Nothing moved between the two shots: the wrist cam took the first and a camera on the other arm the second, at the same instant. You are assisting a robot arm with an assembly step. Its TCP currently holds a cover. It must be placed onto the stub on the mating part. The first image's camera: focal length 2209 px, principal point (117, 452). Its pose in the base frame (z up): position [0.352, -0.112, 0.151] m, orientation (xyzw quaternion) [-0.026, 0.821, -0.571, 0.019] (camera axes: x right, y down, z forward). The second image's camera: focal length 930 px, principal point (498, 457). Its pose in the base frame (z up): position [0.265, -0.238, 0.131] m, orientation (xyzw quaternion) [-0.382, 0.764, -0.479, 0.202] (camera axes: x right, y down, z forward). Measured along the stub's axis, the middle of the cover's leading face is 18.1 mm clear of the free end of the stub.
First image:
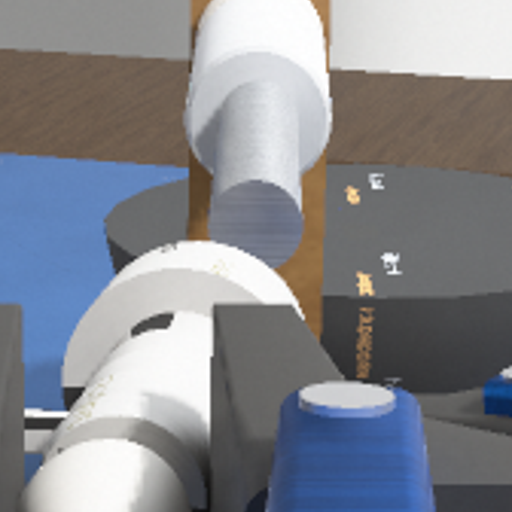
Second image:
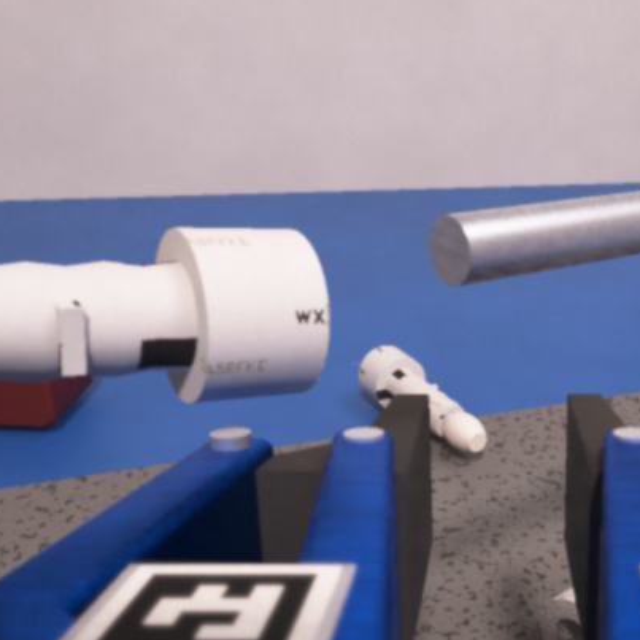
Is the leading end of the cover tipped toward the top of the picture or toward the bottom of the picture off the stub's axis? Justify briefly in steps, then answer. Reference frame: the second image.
Leading end at (295, 312)
20 mm back along its center line: (110, 319)
If it were straight, that would be at (117, 343)
The difference has a component of 24.8 px toward the top of the picture
At about 10.09 px/mm, that's 24.8 / 10.09 = 2.5 mm
Its back end leans asin(2.5 / 20) = 7° that way, so its leading end points toward the bottom of the picture
Final answer: Down

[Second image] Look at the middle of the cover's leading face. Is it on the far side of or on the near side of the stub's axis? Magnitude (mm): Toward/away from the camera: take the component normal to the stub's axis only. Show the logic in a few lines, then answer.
The second image: leading end at (295, 312), stub at (449, 251)
The first image: leading end at (198, 351), stub at (255, 226)
Let g be the gap along the axis, d the offset away from the second image's camera, and s the offset downward in the second image
s ≈ 4.1 mm
In the second image it looks 18.3 mm out along the axis: 0.82 g + 0.58 d - 0.01 s = 18.3
In the first image it looks -4.4 mm across the axis (right is positive): -0.94 d + 0.34 s = -4.4
Solving: g = 18.0 mm, d = 6.2 mm
Final answer: 6.2 mm to the far side

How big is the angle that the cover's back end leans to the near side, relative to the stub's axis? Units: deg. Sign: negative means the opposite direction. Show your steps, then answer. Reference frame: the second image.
If it were straight, the cover would be seen about 64° from end-on
It's seen about 67° from end-on
Its back end leans 67 - 64 = 3° to the far side, so its leading end points to the near side
Final answer: -3

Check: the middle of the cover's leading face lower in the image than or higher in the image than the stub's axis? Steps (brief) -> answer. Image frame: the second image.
Leading end at (295, 312), stub at (449, 251)
Gap along the axis ≈ 18.1 mm
Pushed straight on, it lands at (426, 289)
Its miss has a component of 34.0 px toward the bottom of the picture
Scale that way ≈ 8.39 px/mm
Offset = 34.0 / 8.39 = 4.1 mm
Final answer: Lower
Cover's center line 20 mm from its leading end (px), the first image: (169, 406)
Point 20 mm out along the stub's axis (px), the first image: (253, 289)
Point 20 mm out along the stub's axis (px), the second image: (297, 273)
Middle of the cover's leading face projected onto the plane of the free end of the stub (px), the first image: (204, 289)

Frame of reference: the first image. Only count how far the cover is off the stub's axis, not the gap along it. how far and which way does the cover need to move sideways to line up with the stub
4.2 mm right
